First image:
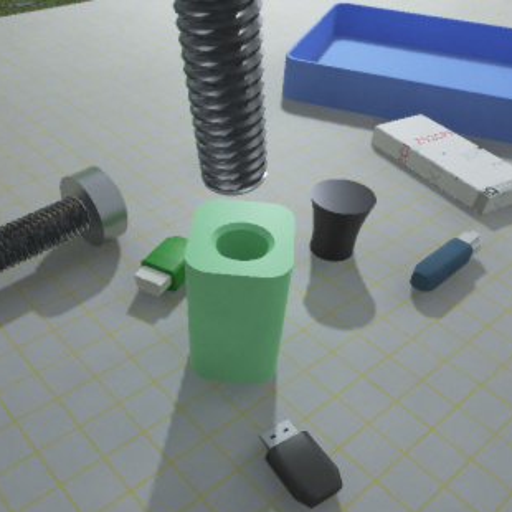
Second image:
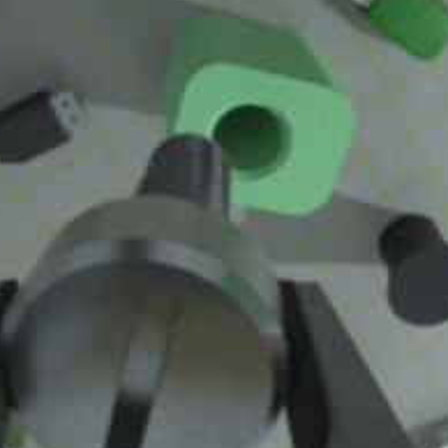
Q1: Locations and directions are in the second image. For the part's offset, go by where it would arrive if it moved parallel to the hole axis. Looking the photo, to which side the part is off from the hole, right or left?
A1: Left
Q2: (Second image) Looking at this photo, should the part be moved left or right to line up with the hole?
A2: It should be moved right.
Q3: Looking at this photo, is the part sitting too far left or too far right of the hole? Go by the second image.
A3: It's sitting too far left.
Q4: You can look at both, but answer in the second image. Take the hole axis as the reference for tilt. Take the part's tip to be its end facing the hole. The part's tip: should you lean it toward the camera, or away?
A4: toward
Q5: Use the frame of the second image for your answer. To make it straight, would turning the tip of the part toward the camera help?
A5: Yes
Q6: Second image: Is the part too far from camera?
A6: No
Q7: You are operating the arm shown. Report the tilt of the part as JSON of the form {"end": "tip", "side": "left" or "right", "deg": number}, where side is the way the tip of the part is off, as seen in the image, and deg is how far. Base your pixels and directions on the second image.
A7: {"end": "tip", "side": "right", "deg": 5}
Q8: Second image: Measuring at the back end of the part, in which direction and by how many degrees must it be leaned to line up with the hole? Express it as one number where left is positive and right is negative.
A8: -5°
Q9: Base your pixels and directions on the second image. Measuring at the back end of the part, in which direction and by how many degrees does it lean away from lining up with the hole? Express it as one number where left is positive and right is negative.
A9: +5°
